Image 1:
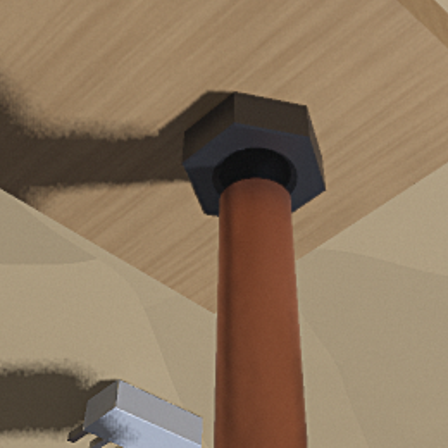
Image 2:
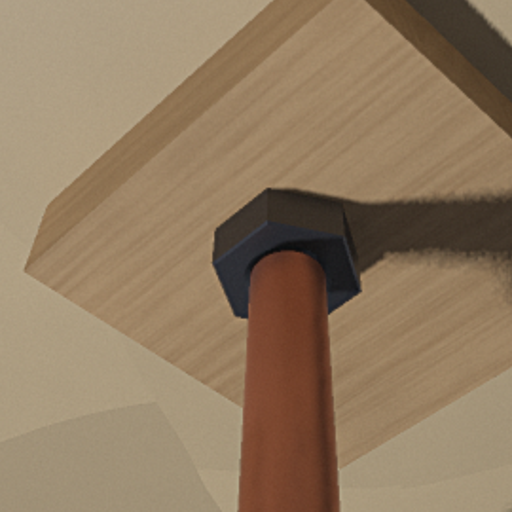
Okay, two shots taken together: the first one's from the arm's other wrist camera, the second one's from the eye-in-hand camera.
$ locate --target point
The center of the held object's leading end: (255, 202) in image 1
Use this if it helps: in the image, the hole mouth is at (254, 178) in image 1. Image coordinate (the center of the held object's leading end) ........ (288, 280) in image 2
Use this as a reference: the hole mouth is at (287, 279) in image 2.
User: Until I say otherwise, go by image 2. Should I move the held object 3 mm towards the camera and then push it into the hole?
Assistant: No. That move goes the wrong way. Swing the held object's rear end 4 deg away from the camera, pivoting on its leading end. Move the held object 3 mm away from the camera. Then slide it straight in.
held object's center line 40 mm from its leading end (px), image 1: (260, 426)
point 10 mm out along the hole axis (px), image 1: (255, 220)
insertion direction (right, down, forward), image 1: [-0.01, -0.56, 0.83]
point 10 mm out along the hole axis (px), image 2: (288, 323)
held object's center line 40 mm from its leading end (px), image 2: (288, 494)
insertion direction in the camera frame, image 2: [-0.01, -0.51, 0.86]
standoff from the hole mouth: 3 mm
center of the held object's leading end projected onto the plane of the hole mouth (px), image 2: (287, 267)
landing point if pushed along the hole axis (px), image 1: (255, 189)
